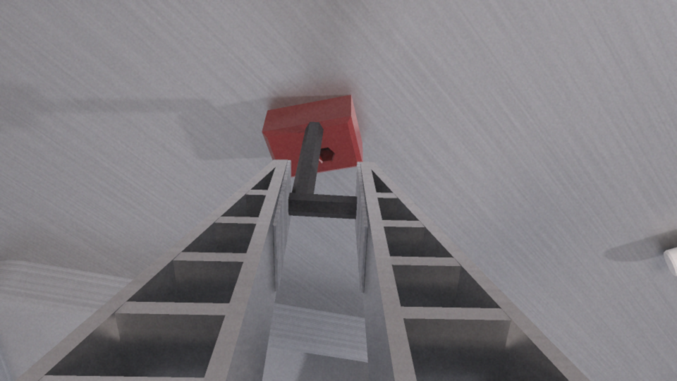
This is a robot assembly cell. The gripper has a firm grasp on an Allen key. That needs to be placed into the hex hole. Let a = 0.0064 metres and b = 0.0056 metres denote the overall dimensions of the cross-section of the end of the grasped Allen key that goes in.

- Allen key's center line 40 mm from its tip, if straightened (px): [306, 203]
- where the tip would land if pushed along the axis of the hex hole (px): [315, 125]

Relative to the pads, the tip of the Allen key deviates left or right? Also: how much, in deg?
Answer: right, 3 deg
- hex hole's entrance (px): [325, 155]
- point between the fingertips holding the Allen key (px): [323, 189]
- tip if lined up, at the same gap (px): [324, 158]

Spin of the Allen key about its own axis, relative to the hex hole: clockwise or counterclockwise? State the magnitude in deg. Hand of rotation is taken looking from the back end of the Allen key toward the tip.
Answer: clockwise, 14 deg

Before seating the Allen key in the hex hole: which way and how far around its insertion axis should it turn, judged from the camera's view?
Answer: counterclockwise 14°

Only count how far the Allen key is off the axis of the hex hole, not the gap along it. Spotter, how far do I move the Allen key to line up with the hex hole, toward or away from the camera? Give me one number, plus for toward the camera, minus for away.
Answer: -12.6 mm

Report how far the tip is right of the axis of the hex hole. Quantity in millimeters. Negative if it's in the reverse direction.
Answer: -4.6

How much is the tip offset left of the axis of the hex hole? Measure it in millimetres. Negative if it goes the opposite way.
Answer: +4.6
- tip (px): [314, 128]
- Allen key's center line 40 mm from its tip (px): [302, 194]

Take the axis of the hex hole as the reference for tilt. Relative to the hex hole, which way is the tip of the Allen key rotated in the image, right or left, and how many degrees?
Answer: Right, 2 degrees

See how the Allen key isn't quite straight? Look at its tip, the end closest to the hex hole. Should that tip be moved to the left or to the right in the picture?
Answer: Left
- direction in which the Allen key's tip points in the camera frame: [0.05, -0.58, 0.81]
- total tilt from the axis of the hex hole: 5 deg
